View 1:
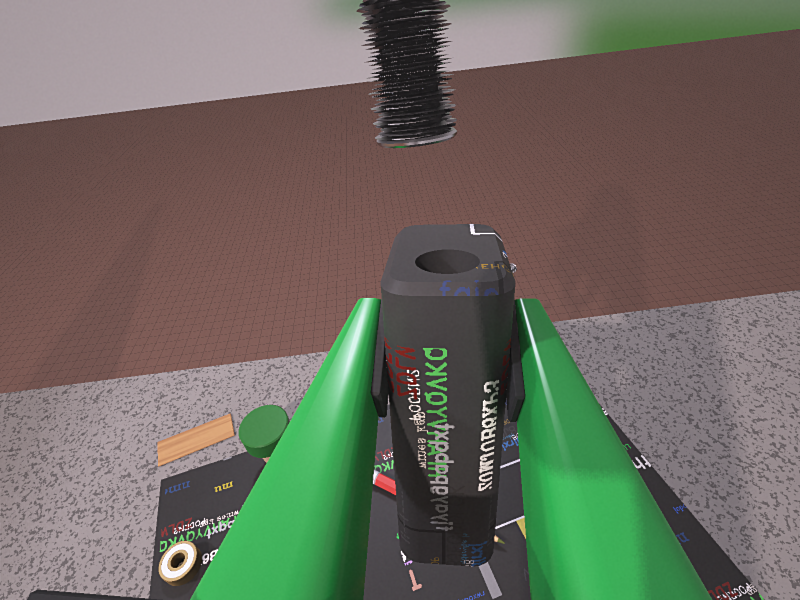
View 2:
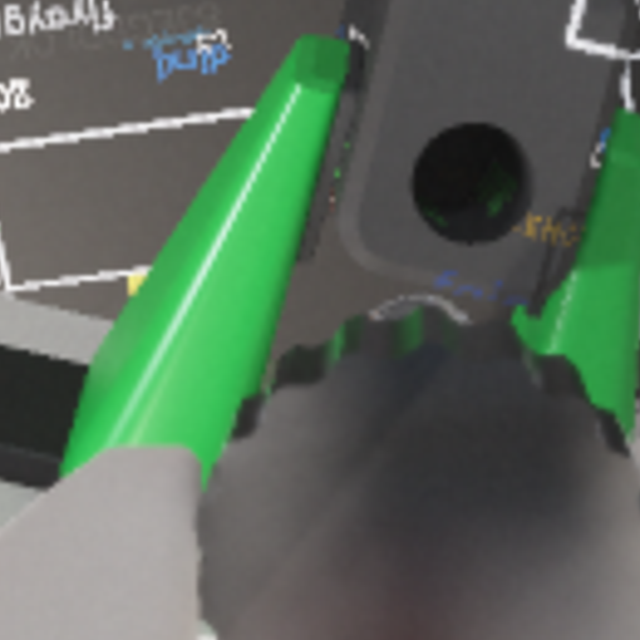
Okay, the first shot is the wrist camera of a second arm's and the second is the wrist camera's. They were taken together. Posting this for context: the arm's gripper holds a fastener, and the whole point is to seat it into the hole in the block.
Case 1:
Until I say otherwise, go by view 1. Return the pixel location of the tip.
[416, 140]
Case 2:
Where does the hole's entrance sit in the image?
[447, 260]
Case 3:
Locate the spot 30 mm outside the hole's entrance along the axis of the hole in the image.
[447, 91]
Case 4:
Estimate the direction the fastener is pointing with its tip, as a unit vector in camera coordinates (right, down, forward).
[0.13, 0.87, 0.47]
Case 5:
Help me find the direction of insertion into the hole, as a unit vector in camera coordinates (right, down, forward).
[0.05, 0.89, 0.46]
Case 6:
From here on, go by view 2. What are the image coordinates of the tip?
[418, 356]
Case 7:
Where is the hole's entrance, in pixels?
[473, 184]
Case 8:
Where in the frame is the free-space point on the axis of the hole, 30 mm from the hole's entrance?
[513, 231]
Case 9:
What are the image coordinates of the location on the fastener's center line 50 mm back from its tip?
[423, 535]
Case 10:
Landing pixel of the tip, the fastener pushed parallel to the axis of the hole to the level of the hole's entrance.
[398, 303]
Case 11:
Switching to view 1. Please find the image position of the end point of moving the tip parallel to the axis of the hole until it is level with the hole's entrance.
[420, 292]
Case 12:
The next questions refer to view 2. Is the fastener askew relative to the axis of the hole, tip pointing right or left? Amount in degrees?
right, 5 degrees
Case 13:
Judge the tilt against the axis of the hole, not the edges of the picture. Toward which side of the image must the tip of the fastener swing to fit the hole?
Left
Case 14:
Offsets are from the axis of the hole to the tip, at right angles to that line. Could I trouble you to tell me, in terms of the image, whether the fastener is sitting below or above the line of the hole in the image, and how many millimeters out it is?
Below, 12.4 mm
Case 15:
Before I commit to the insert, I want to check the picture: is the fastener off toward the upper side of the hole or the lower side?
It's off toward the lower side in the picture.
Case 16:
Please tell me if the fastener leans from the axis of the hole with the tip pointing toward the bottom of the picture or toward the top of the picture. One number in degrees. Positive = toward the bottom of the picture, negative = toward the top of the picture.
0
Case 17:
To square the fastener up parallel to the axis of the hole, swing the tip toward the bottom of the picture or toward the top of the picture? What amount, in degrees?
0 degrees
